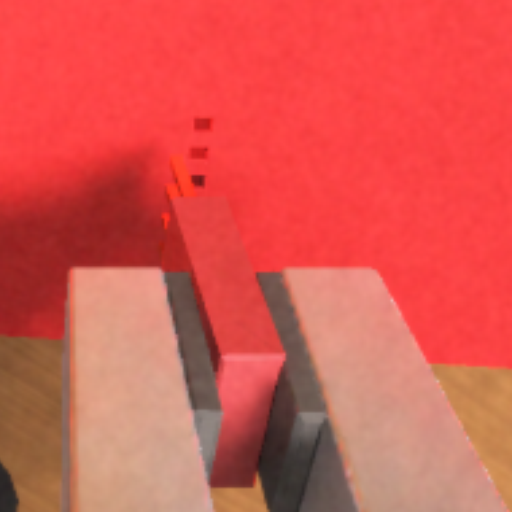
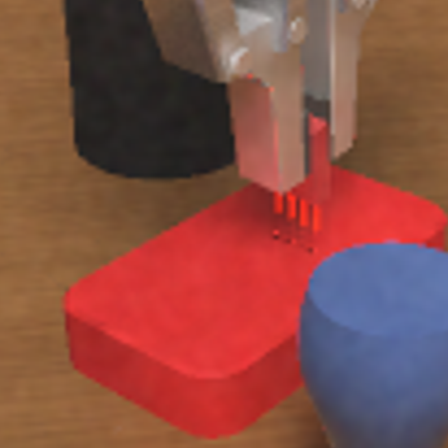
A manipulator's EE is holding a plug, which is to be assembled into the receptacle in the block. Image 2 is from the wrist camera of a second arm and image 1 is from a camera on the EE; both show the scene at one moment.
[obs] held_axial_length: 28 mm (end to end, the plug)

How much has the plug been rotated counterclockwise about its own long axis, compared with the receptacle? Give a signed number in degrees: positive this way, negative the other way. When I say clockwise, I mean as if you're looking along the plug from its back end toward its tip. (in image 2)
-1

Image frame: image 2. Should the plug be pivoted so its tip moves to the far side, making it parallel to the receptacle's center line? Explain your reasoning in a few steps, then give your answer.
Tip at (298,220)
10 mm back along its center line: (296,184)
If it were straight, that would be at (298,181)
The difference has a component of 3.0 px to the near side
At about 2.2 px/mm, that's 3.0 / 2.2 = 1.4 mm
Its back end leans asin(1.4 / 10) = 8° that way, so its tip points to the far side
Answer: no

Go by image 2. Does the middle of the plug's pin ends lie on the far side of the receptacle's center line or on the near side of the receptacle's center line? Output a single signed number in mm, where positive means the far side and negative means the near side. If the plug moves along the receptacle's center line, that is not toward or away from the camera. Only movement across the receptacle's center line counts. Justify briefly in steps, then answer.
Image 2: tip at (298,220), receptacle at (294,243)
Image 1: tip at (169,203), receptacle at (196,168)
Let g be the gap along the axis, d the offset away from image 2's camera, and s the offset to the right in image 2
s ≈ 0.9 mm
In image 2 it looks 5.0 mm out along the axis: 0.86 g + 0.52 d = 5.0
In image 1 it looks -2.7 mm across the axis (right is positive): -0.87 d - 0.49 s = -2.7
Solving: g = 4.2 mm, d = 2.6 mm
Answer: 2.6

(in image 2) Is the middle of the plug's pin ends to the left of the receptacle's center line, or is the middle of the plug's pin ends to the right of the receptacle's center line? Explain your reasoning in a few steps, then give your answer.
Tip at (298,220), receptacle at (294,243)
Gap along the axis ≈ 4.2 mm
Pushed straight in, it lands at (298,237)
Its miss has a component of 3.9 px right
Scale that way ≈ 4.46 px/mm
Offset = 3.9 / 4.46 = 0.9 mm
Answer: right
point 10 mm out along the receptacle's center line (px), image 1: (203,238)
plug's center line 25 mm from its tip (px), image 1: (230,398)
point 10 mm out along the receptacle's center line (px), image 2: (294,203)
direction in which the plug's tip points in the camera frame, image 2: [0.04, 0.73, 0.68]
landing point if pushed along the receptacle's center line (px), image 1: (167,175)
